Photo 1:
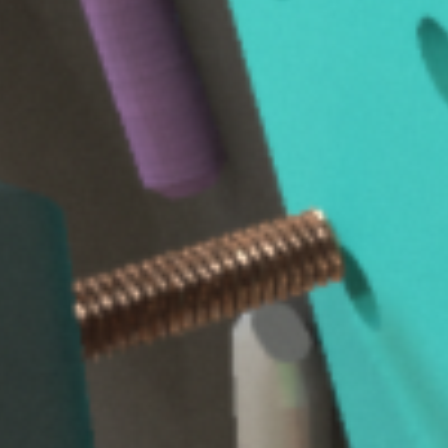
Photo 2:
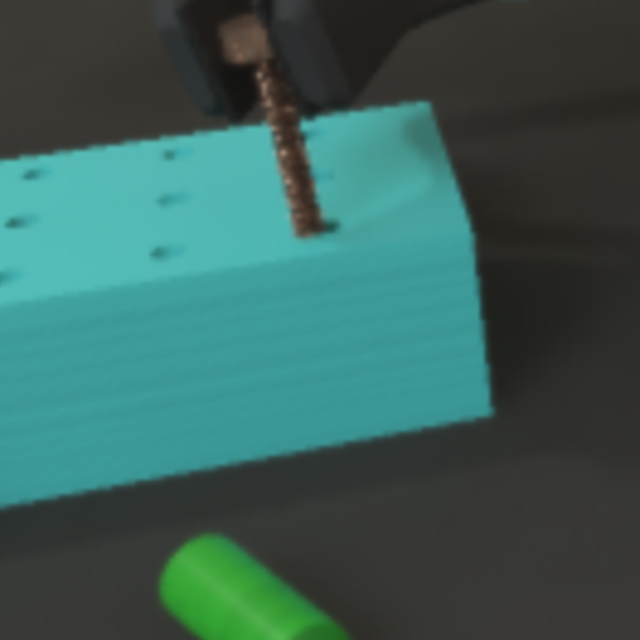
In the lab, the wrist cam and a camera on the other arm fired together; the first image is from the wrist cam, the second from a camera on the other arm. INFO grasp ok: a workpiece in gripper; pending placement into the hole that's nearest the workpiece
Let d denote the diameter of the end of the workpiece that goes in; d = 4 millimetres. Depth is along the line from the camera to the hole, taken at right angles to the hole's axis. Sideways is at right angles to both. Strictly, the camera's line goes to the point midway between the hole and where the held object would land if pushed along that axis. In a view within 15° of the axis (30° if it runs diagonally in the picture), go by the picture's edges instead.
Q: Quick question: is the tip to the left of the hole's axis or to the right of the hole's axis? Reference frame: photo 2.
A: Left
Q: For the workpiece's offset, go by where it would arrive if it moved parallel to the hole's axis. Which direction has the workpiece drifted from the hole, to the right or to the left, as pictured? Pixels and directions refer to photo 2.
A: It has drifted to the left.
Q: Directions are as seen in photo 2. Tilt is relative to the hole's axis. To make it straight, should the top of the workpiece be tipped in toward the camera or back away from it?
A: It should be tipped 3 degrees in toward the camera.
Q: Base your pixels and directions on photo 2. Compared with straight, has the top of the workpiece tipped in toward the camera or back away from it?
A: It has tipped 3 degrees back away from the camera.
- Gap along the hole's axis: 0.3 mm
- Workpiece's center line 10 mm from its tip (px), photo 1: (160, 297)
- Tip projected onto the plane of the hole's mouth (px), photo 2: (310, 235)
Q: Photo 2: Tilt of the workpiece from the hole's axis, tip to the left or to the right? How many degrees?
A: 5° right
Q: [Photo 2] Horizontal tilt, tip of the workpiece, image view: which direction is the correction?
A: Left
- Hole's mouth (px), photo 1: (357, 287)
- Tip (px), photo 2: (310, 233)
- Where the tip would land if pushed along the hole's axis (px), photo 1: (332, 242)
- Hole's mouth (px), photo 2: (324, 227)
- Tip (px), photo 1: (327, 243)
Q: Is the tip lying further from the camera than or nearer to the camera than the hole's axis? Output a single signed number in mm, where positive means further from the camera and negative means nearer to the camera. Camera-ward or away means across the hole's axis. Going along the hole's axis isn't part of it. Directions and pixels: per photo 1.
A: +1.0
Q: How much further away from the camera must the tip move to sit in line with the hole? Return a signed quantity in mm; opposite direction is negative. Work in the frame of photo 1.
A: -1.0
